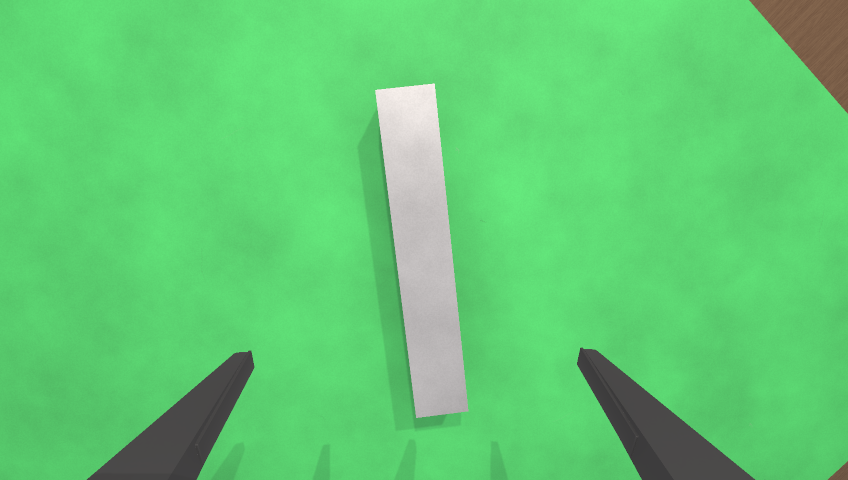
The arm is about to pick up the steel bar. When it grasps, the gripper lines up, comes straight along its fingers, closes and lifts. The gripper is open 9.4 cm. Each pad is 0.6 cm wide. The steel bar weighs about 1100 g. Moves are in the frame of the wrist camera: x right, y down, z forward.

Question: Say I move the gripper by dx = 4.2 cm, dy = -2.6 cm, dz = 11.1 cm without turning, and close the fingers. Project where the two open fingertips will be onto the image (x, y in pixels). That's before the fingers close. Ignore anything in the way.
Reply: (412, 253) and (575, 253)

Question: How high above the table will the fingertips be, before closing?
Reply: 0.7 cm

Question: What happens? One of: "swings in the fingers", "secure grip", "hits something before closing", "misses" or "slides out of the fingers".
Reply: hits something before closing
